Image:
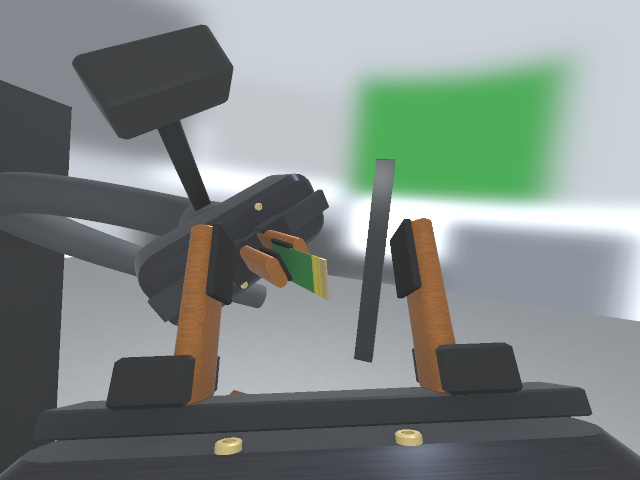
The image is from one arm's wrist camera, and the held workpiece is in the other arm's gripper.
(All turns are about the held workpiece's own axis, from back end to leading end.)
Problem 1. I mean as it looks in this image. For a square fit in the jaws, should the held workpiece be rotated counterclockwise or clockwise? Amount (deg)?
23° counterclockwise
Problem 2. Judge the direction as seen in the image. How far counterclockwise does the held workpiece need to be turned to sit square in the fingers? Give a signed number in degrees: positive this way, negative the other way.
23
